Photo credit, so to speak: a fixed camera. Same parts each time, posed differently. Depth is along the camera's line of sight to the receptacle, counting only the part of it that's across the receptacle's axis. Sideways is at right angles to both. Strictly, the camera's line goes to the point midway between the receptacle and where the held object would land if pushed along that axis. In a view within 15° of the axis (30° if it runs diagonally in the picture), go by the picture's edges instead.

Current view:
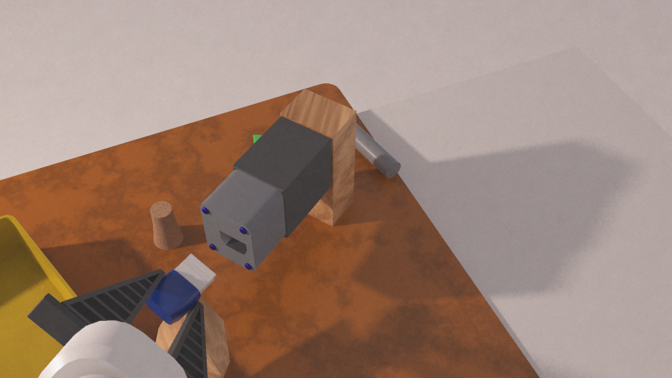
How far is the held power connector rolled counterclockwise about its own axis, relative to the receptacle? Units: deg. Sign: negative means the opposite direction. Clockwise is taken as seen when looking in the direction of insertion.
-18
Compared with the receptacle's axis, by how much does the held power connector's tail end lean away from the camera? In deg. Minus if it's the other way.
0
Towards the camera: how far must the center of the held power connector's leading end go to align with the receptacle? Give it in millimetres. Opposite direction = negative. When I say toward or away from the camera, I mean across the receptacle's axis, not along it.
2.9
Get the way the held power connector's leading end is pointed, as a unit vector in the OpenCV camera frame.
[0.57, -0.60, 0.56]

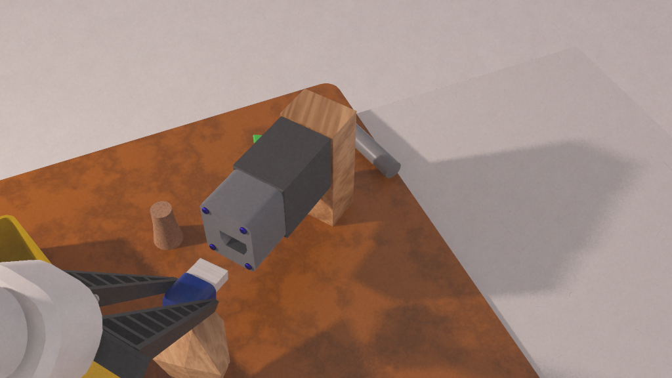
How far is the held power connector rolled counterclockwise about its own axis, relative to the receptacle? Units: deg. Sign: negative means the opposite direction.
0
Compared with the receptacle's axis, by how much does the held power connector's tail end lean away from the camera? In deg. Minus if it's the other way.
-11
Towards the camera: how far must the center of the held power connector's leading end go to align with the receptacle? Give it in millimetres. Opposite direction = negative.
4.0
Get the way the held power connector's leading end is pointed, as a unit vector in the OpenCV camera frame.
[0.45, -0.54, 0.71]

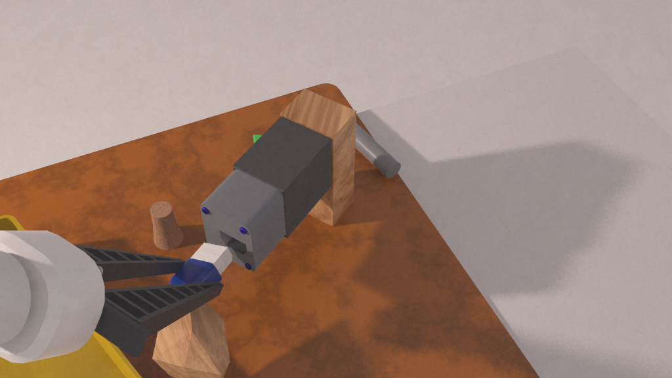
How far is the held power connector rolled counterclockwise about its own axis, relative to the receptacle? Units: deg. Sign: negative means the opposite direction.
22
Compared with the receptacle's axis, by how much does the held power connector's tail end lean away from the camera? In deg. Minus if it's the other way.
-2
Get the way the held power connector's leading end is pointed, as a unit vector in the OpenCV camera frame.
[0.50, -0.64, 0.59]

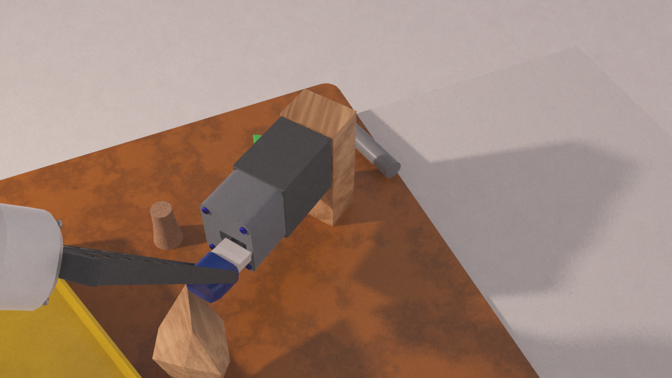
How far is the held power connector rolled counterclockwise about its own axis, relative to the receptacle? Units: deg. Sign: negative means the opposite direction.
-3
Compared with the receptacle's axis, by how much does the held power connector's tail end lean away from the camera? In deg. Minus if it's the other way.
-7
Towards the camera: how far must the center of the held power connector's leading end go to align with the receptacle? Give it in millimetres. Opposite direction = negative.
1.9
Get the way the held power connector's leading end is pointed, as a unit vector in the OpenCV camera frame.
[0.52, -0.55, 0.65]

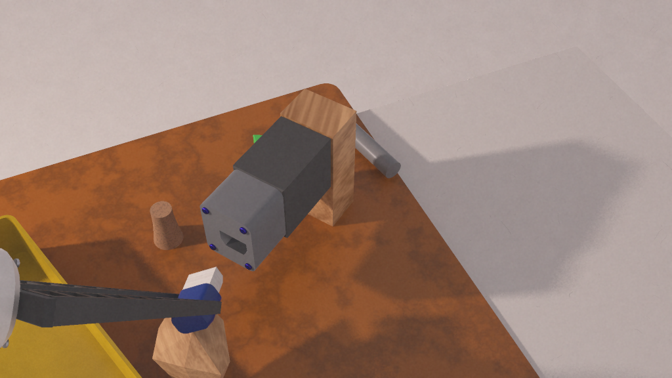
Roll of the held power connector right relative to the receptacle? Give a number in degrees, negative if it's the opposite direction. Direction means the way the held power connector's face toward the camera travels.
-31
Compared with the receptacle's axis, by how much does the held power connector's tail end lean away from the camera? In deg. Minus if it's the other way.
-23
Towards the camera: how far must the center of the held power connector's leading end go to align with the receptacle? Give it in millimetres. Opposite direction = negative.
4.3
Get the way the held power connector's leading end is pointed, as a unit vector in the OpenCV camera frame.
[0.14, -0.59, 0.80]

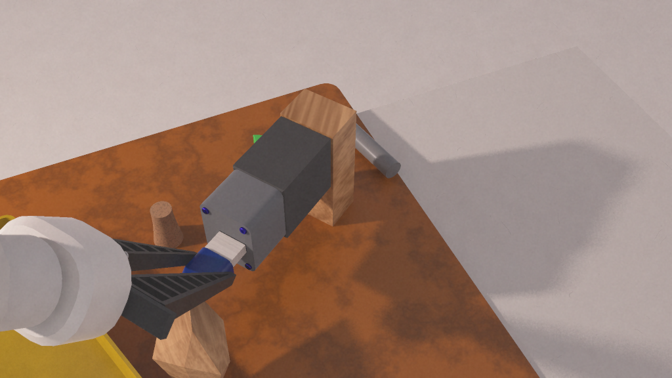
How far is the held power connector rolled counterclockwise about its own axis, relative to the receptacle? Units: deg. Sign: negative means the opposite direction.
0
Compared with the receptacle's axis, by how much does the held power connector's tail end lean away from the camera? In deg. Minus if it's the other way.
0
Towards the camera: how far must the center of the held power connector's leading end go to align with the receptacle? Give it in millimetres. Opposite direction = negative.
0.0
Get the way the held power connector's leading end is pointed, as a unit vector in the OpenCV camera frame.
[0.53, -0.64, 0.56]

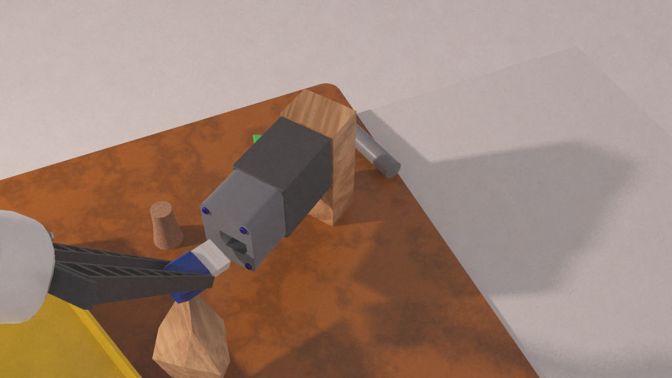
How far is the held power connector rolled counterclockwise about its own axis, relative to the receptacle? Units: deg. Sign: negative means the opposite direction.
-12
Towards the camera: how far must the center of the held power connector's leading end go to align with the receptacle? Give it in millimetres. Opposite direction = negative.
3.5
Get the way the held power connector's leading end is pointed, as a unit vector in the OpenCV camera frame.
[0.69, -0.47, 0.54]

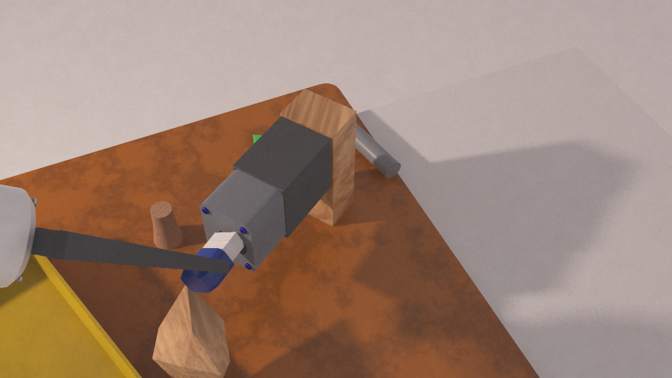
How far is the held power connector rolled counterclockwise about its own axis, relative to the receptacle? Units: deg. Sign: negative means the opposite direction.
33
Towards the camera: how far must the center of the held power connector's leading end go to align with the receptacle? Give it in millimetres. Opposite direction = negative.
-6.3
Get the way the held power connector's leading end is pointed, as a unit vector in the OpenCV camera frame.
[0.48, -0.66, 0.58]
